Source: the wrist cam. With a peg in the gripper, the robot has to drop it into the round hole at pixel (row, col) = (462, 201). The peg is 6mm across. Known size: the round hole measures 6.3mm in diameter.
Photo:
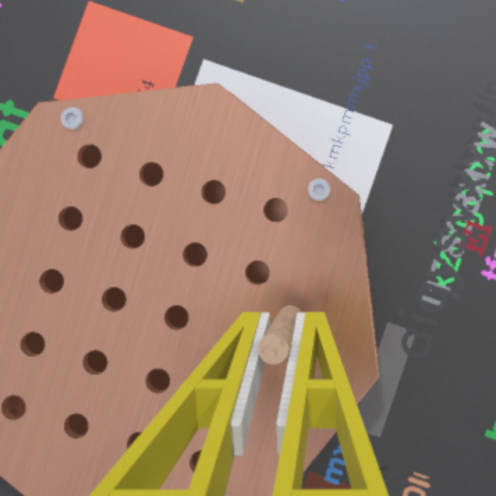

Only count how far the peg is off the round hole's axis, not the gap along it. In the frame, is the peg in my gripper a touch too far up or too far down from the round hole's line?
up
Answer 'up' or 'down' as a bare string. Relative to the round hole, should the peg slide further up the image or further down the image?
down
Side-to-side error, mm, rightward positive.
23.0 mm
